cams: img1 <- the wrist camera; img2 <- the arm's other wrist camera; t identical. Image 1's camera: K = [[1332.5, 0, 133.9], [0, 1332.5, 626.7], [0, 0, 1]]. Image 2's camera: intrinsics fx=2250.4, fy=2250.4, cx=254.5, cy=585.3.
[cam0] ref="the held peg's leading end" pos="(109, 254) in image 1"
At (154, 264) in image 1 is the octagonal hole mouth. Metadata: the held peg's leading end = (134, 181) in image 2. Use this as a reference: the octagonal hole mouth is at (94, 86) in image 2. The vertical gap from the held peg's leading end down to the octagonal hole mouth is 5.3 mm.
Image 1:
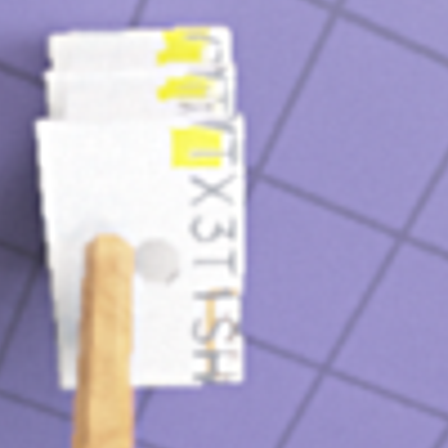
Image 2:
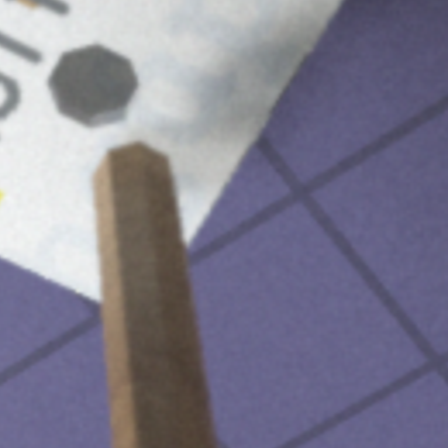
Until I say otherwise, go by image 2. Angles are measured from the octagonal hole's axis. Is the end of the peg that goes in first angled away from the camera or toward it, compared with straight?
away

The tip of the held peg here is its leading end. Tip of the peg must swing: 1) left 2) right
2

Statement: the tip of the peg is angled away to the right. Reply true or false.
false

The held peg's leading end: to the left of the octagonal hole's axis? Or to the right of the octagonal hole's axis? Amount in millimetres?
Right, 4.6 mm

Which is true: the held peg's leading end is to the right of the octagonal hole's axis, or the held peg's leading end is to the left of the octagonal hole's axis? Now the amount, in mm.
Right, 4.6 mm

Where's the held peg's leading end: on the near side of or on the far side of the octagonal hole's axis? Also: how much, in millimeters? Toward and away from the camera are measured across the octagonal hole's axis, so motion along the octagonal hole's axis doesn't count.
Far side, 6.6 mm

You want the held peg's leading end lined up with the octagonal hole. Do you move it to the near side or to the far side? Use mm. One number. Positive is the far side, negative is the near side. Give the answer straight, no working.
-6.6

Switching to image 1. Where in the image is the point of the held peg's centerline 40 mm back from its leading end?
(102, 432)

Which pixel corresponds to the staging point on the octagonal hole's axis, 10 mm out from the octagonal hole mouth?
(155, 293)

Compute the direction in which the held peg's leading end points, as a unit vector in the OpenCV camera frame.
[0.01, -0.76, 0.65]

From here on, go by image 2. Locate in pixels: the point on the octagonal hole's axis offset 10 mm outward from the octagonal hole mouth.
(88, 138)

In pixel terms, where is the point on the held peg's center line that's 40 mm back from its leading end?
(157, 373)

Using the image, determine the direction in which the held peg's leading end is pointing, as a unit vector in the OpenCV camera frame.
[-0.09, -0.54, 0.84]

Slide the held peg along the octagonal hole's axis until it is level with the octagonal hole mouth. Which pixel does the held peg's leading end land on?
(136, 153)

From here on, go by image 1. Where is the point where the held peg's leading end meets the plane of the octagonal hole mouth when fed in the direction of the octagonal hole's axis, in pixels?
(109, 239)
